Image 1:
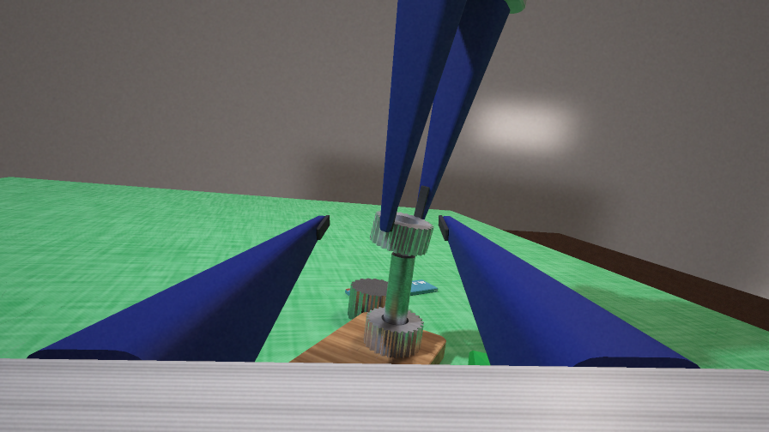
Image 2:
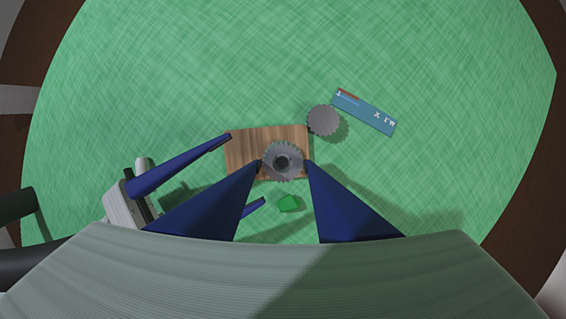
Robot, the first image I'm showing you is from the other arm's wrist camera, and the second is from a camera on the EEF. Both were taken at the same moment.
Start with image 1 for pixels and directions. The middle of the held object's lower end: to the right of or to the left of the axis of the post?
Left

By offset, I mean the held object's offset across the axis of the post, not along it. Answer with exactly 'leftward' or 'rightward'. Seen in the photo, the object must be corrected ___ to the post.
rightward

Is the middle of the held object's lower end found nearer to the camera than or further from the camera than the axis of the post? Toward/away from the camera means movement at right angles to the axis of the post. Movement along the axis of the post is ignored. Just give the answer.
Further

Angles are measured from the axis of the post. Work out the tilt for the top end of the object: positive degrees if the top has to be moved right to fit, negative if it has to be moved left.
-7°

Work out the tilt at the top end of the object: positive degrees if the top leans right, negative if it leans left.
+7°

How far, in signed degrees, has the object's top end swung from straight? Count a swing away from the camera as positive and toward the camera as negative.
-3°
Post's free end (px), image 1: (403, 253)
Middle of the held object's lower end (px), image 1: (398, 244)
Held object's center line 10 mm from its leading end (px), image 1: (402, 227)
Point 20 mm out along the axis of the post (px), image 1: (408, 217)
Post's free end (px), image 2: (281, 163)
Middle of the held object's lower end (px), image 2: (283, 158)
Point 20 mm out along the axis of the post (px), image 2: (280, 167)
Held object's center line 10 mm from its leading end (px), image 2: (282, 162)
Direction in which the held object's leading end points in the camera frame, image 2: [0.04, -0.27, 0.96]
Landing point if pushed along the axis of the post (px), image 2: (283, 158)
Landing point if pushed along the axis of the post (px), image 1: (397, 250)

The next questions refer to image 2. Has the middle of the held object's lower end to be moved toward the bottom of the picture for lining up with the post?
Yes

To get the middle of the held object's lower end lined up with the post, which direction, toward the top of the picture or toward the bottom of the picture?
Down
